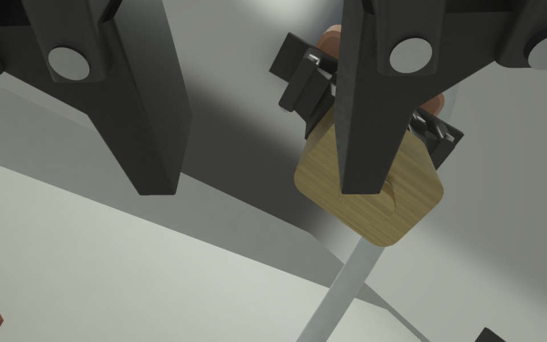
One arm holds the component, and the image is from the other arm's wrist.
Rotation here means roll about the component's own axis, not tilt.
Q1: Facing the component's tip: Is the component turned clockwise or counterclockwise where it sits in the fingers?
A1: Clockwise
